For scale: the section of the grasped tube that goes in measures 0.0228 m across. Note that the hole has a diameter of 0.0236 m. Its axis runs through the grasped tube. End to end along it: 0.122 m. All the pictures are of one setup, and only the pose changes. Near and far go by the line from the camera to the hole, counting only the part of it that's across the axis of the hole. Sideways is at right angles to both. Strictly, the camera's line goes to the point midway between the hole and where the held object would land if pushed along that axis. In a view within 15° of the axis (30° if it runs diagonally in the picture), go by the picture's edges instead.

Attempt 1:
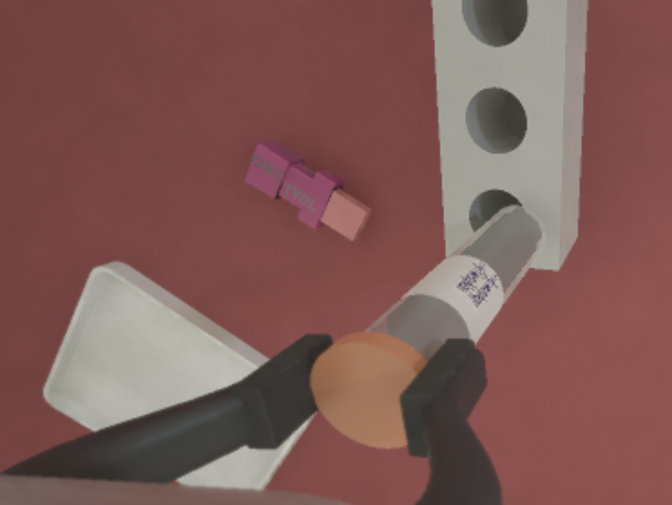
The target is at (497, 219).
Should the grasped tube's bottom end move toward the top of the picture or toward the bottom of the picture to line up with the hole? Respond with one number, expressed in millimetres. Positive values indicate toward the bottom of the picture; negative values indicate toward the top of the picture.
-5

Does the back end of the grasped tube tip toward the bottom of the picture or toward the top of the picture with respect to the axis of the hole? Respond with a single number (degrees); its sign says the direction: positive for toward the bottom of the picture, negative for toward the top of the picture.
3

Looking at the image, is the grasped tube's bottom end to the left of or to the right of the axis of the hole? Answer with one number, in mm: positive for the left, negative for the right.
-9

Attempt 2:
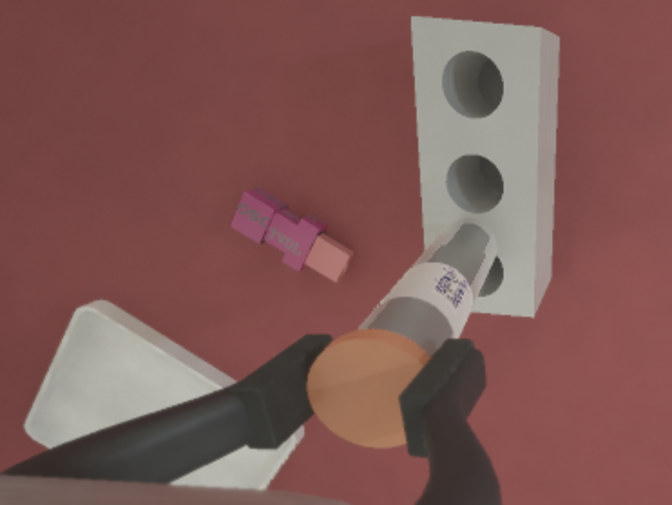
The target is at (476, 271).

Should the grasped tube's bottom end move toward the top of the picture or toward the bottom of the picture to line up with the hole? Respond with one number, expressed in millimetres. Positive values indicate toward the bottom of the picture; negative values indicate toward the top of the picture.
14

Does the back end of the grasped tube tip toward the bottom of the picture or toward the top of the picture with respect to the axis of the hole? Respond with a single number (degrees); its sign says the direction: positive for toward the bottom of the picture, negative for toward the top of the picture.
0

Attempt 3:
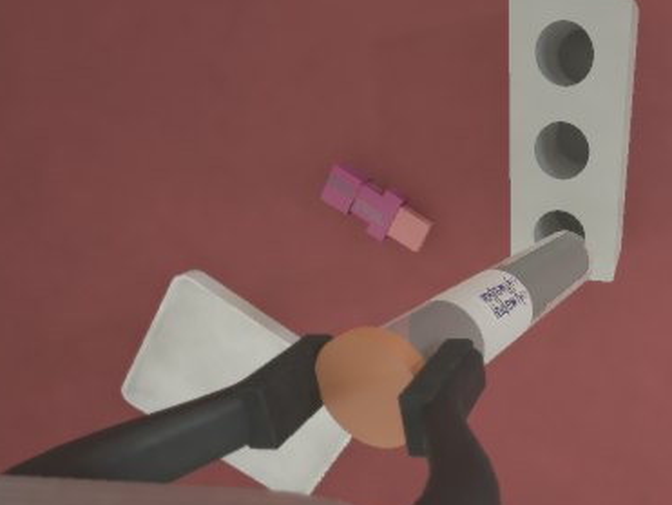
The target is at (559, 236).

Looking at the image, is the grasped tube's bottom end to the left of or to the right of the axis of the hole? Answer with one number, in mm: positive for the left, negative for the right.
-8

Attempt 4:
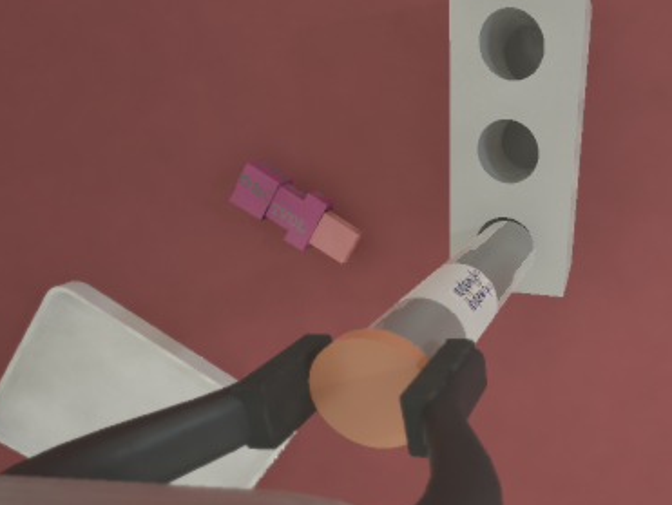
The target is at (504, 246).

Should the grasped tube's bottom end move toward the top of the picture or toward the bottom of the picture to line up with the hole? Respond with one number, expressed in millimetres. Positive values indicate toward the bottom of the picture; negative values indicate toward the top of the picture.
-1

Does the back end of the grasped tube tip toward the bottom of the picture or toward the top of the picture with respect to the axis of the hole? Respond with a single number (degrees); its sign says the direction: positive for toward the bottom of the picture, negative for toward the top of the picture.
2

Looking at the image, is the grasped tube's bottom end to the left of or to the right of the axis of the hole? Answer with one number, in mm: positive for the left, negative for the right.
-2

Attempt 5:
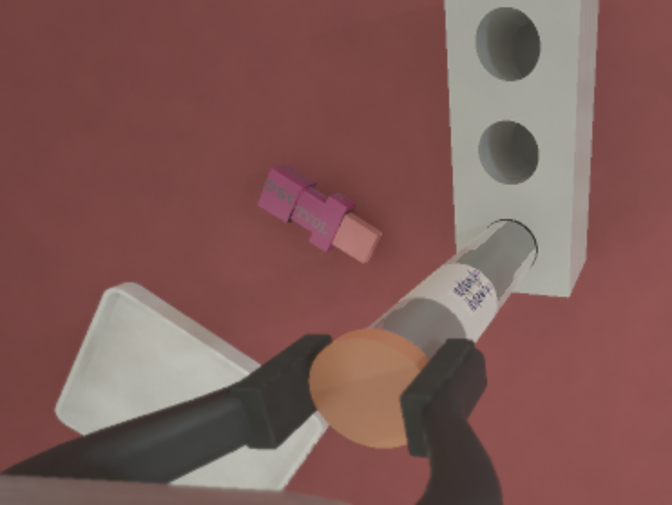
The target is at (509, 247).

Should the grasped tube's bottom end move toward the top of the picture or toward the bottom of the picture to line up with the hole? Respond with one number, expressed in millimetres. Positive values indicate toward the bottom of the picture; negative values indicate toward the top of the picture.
0

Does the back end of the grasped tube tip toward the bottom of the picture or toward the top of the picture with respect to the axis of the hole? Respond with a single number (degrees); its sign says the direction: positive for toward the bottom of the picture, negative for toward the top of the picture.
0

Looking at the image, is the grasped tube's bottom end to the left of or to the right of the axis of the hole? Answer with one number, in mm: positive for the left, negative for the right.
0

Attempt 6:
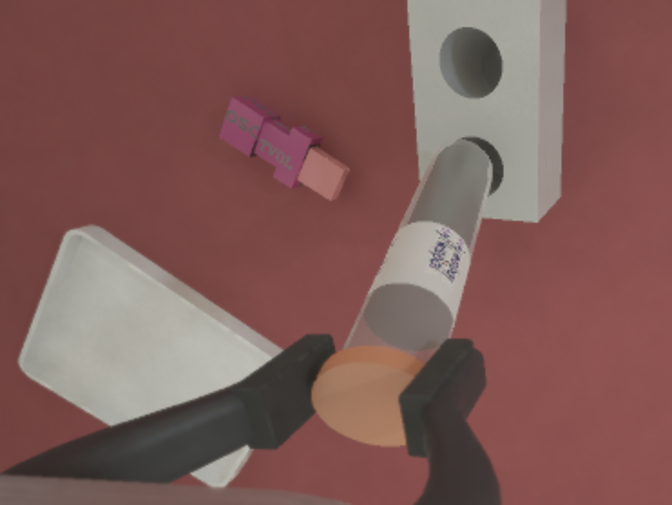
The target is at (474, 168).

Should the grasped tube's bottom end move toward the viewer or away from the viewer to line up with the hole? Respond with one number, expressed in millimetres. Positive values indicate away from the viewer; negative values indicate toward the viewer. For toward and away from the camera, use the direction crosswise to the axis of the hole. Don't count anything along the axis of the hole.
-1

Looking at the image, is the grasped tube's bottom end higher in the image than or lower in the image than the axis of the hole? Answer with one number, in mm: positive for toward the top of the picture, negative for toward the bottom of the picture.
2

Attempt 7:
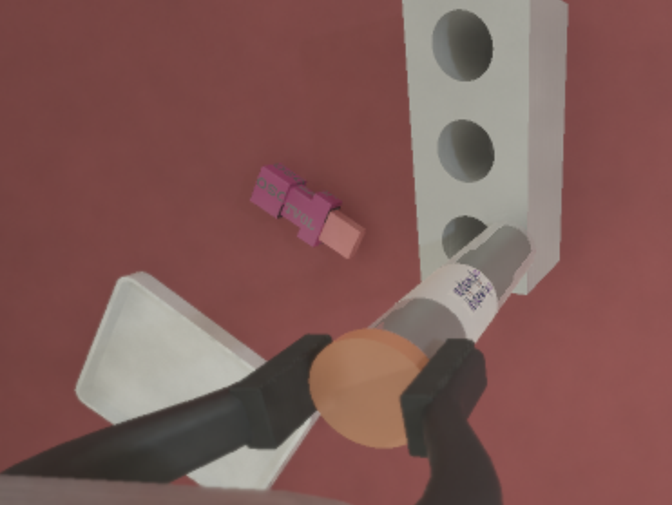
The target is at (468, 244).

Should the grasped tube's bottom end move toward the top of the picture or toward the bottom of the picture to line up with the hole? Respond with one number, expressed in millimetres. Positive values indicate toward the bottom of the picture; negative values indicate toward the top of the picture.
0

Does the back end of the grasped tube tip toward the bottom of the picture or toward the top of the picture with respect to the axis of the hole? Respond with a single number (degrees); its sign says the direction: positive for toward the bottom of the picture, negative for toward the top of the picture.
1

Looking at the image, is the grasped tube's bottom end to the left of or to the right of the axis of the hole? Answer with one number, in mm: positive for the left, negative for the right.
-19

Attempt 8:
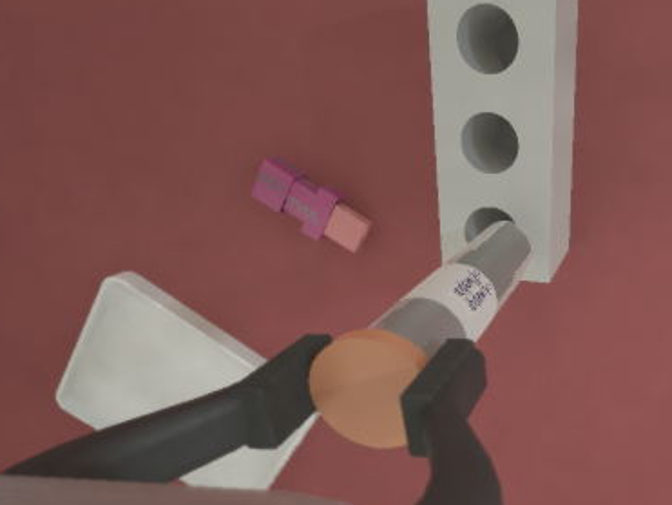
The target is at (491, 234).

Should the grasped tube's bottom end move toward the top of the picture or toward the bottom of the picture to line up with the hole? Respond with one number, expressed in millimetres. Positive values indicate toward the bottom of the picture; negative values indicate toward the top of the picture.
-2

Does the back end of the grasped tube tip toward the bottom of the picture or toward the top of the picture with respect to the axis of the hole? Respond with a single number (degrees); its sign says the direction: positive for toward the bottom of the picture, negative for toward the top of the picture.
0

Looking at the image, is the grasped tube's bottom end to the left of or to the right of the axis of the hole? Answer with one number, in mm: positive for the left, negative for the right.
-10
